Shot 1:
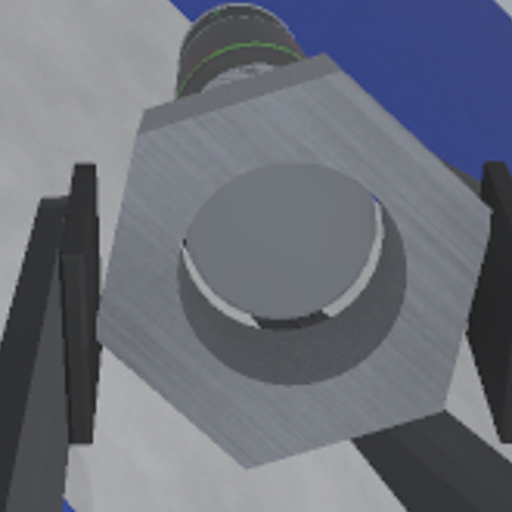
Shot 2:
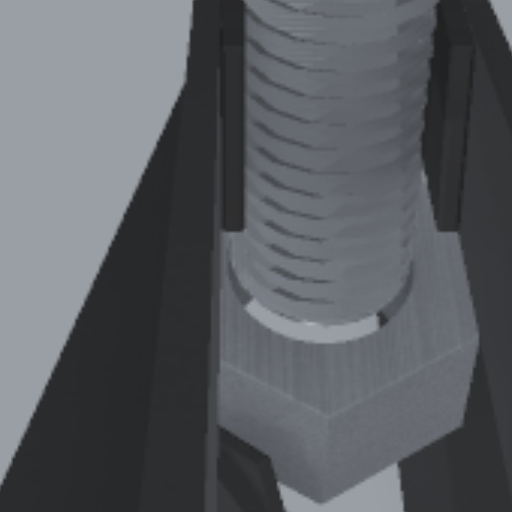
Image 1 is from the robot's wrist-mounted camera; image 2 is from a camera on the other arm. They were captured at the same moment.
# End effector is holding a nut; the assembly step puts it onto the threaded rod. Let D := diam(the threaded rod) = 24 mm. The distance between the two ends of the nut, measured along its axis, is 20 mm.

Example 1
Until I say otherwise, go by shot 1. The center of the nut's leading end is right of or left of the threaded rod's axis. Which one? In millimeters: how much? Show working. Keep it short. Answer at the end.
Leading end at (281, 232), threaded rod at (280, 229)
Gap along the axis ≈ 1.9 mm
Pushed straight on, it lands at (280, 229)
Its miss has a component of 0.0 px right
Scale that way ≈ 8.23 px/mm
Offset = 0.0 / 8.23 = 0.0 mm
So: 0.0 mm
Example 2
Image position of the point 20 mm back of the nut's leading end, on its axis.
(292, 274)
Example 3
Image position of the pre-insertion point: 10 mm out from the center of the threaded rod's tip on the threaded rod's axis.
(285, 250)
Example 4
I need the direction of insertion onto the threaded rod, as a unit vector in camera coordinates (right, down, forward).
[0.00, -0.18, 0.98]
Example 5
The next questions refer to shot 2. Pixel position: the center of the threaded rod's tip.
(321, 253)
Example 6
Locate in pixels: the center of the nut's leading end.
(320, 261)
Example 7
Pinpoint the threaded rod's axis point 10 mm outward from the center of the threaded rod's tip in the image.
(318, 300)
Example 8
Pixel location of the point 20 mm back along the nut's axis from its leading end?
(313, 350)
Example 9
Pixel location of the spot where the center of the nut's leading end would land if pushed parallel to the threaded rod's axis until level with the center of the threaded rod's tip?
(320, 252)
